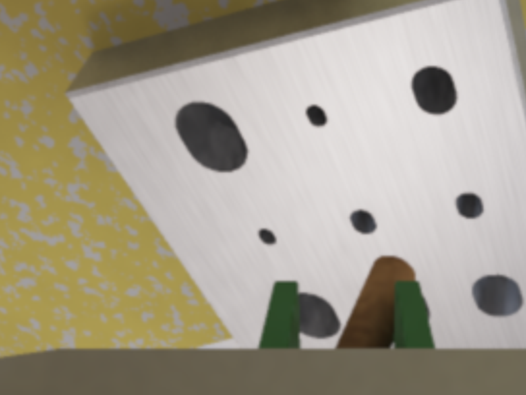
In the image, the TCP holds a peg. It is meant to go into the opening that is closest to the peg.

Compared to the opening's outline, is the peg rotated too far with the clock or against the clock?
with

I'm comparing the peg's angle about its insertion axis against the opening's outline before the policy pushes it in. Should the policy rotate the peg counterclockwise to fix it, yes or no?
Yes.

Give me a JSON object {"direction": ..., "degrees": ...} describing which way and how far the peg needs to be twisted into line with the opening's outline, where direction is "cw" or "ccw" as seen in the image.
{"direction": "ccw", "degrees": 20.3}

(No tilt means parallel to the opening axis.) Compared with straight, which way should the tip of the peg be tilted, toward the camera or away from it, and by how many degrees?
Away from the camera, 4.5°

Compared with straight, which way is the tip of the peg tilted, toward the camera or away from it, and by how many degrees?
Toward the camera, 4.5°

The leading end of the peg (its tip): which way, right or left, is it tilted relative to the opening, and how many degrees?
Right, 9.2°

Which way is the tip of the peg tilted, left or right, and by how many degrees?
Right, 9.2 degrees

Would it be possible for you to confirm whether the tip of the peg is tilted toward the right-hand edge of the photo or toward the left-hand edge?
It is tilted toward the right-hand edge.

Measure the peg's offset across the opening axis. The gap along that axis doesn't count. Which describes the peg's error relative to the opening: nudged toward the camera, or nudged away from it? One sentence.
It's nudged away from the camera.
